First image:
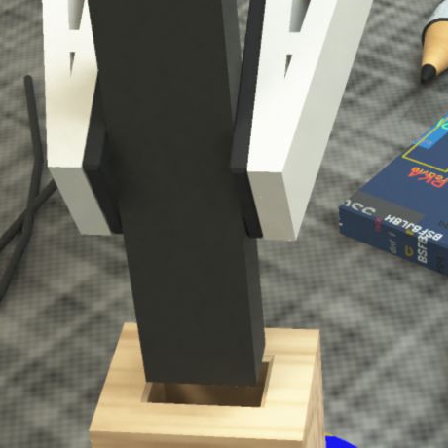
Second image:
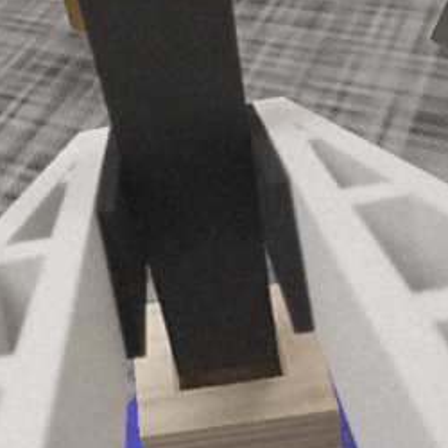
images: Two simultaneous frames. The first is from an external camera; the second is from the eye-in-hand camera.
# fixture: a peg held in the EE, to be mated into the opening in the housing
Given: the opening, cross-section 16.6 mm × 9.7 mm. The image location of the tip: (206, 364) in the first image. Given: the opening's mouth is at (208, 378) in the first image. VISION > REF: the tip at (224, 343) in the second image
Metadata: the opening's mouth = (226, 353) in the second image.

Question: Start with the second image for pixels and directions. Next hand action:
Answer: It's lined up and straight, so slide it straight in.
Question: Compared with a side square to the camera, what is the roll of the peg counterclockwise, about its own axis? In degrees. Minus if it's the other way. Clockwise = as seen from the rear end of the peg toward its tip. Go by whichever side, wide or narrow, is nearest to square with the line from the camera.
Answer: -1
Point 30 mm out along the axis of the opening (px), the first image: (188, 211)
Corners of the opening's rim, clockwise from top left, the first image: (159, 353), (269, 358), (260, 404), (146, 399)
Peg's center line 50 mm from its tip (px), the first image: (171, 63)
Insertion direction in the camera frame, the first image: [0.05, 0.81, 0.58]
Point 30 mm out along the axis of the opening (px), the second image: (201, 231)
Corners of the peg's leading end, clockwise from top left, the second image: (172, 326), (268, 311), (280, 362), (178, 377)
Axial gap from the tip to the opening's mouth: 2.7 mm
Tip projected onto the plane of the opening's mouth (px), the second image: (226, 353)
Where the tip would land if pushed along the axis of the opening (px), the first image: (208, 378)
